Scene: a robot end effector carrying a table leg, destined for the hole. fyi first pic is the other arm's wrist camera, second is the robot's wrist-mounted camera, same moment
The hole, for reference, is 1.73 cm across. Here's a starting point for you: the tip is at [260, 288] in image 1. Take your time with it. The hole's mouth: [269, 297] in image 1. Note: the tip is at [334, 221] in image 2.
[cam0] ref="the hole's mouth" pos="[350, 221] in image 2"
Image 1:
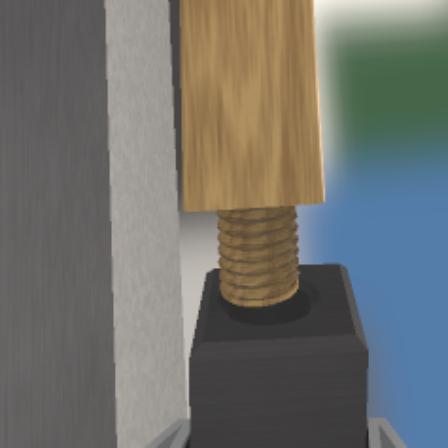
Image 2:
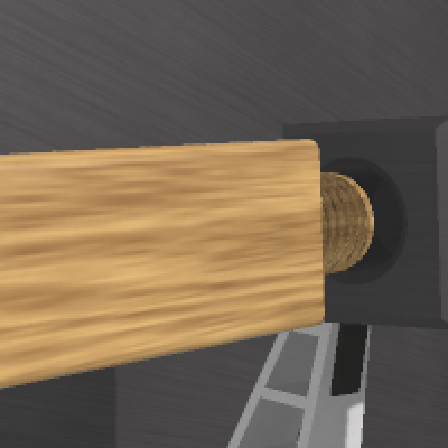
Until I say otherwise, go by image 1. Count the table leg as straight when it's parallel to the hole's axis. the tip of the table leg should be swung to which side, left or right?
left
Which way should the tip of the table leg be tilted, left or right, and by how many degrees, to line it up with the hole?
Left, 2 degrees
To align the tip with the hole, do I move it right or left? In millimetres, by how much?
Right, 1.8 mm
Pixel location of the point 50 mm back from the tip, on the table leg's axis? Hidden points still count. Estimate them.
[250, 39]
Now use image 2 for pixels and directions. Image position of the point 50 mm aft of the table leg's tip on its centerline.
[91, 250]
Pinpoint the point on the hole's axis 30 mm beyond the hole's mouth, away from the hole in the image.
[234, 236]
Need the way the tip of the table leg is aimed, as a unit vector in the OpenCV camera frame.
[0.52, -0.03, 0.85]
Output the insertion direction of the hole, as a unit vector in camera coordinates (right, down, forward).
[0.49, -0.03, 0.87]
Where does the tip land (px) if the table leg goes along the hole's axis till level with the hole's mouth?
[340, 220]
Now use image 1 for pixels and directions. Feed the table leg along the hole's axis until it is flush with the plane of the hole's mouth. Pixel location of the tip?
[260, 298]
